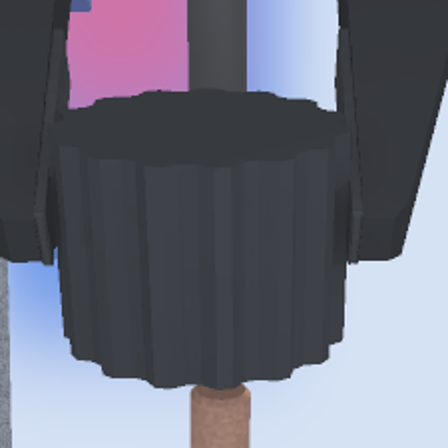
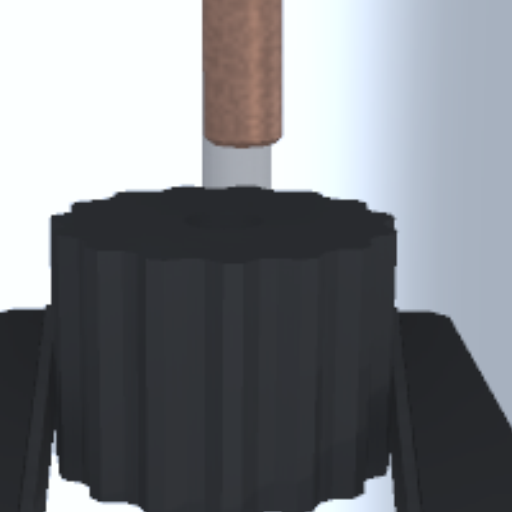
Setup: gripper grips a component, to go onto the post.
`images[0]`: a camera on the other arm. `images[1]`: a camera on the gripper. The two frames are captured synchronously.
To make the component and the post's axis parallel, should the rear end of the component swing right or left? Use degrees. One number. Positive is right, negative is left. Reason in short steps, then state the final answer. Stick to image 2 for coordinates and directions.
Leading end at (223, 220)
20 mm back along its center line: (222, 428)
If it were straight, that would be at (226, 428)
The difference has a component of 4.1 px left
At about 10.62 px/mm, that's 4.1 / 10.62 = 0.4 mm
Its rear end leans asin(0.4 / 20) = 1° that way, so its leading end points right
Final answer: 1
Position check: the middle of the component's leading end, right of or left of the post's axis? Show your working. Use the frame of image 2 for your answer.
Leading end at (223, 220), post at (243, 142)
Gap along the axis ≈ 7.1 mm
Pushed straight on, it lands at (222, 142)
Its miss has a component of 21.0 px left
Scale that way ≈ 11.19 px/mm
Offset = 21.0 / 11.19 = 1.9 mm
Final answer: left
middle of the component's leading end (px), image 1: (204, 330)
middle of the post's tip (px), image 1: (220, 388)
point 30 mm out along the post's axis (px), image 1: (222, 123)
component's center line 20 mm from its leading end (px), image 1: (200, 151)
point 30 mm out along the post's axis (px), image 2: (246, 455)
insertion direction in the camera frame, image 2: [-0.01, -0.96, -0.30]
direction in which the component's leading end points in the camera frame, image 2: [0.01, -0.96, -0.30]
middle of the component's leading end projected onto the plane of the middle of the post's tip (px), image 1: (204, 387)
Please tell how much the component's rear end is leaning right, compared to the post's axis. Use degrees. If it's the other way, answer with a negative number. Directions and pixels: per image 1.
-1
